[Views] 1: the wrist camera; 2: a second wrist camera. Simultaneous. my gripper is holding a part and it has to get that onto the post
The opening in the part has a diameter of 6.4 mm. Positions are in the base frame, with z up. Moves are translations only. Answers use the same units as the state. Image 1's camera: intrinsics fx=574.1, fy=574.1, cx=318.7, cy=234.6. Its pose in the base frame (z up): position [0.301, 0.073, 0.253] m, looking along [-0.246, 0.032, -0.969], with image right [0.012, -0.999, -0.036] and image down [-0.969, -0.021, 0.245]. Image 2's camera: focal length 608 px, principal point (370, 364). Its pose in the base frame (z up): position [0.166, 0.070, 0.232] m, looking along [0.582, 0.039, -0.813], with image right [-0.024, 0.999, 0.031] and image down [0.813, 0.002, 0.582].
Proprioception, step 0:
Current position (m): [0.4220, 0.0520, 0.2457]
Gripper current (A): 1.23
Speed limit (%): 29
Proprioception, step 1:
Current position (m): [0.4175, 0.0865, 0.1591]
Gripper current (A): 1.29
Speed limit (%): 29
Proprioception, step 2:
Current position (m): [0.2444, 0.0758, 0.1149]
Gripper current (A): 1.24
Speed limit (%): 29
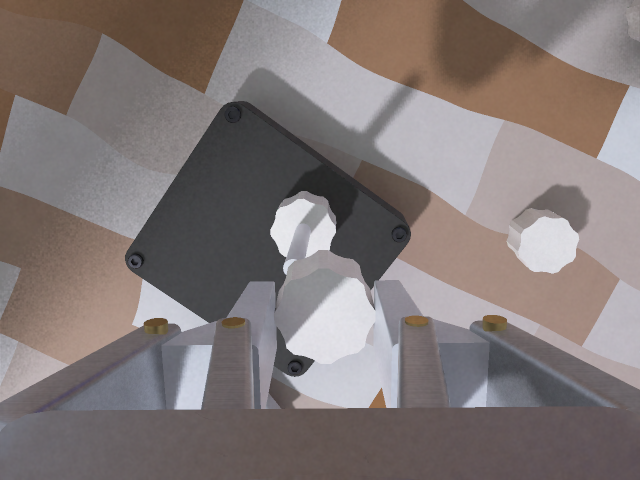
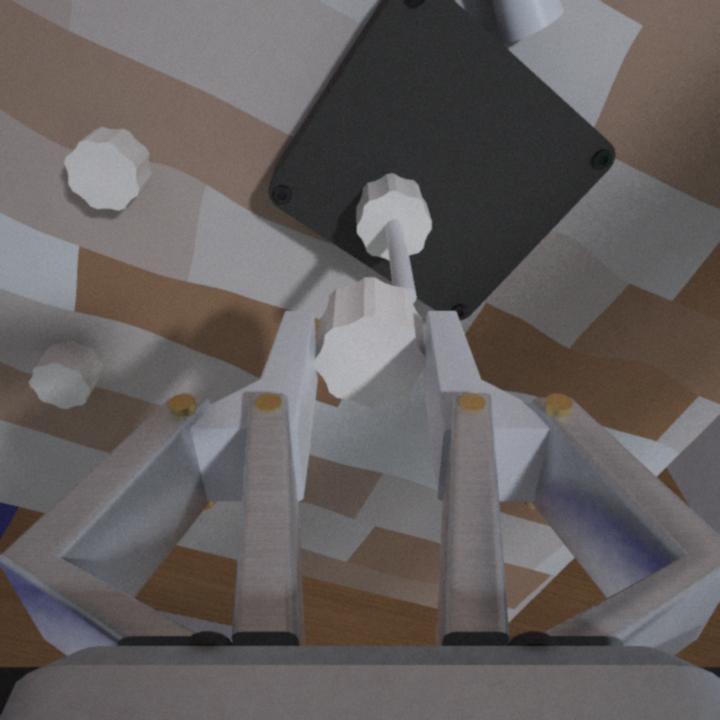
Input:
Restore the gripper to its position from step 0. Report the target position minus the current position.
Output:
[0.1776, -0.0238, 0.1308]
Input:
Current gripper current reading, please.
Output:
1.24 A
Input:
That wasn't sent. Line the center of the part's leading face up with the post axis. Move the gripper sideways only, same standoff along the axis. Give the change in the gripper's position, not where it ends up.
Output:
[0.0020, 0.0101, 0.0000]
